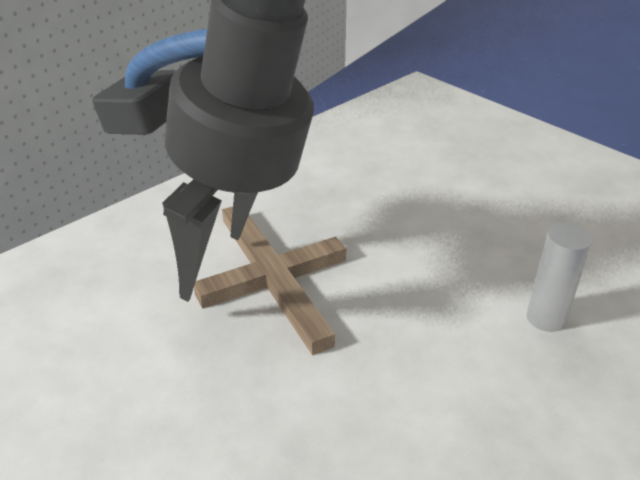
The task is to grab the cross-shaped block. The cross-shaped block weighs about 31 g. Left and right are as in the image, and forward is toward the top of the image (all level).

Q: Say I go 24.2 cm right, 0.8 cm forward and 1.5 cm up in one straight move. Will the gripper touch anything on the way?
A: Yes
